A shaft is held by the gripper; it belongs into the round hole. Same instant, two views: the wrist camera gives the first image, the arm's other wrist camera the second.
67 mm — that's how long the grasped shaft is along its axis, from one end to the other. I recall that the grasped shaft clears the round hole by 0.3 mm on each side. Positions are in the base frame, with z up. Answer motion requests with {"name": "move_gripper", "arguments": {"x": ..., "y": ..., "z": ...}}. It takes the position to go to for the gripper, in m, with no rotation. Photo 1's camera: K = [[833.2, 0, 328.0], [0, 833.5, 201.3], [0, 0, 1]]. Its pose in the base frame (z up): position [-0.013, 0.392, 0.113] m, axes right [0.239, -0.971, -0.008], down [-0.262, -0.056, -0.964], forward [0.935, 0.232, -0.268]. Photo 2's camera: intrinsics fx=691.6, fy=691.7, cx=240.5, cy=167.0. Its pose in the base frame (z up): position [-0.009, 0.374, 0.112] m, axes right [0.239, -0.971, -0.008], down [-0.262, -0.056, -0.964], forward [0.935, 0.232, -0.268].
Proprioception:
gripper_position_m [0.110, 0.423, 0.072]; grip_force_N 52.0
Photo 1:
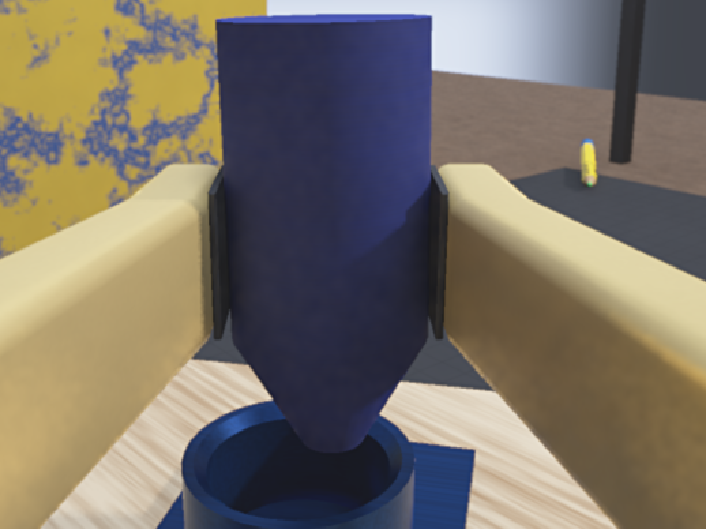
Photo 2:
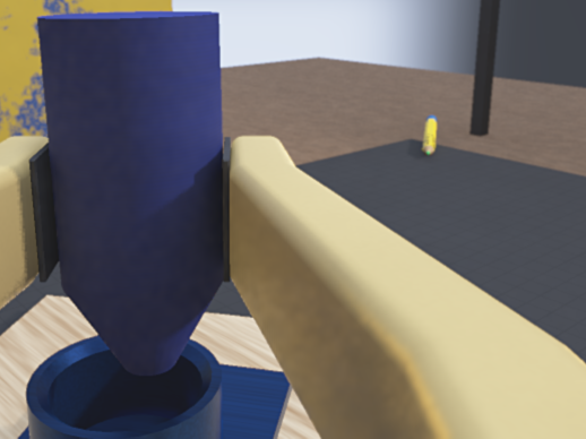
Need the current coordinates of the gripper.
[0.110, 0.423, 0.072]
